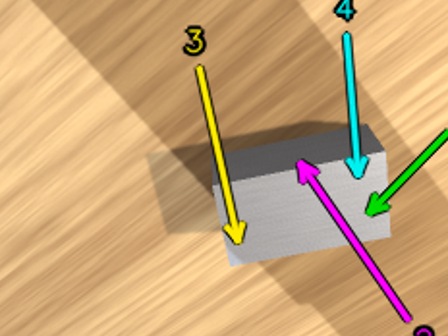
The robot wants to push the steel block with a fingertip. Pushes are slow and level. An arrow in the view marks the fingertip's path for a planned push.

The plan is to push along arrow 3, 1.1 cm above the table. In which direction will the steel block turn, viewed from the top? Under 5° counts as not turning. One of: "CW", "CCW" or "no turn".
CCW

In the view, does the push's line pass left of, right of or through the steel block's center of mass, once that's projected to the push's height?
Left of it

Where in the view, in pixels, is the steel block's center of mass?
(298, 195)

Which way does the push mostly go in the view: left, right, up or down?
down
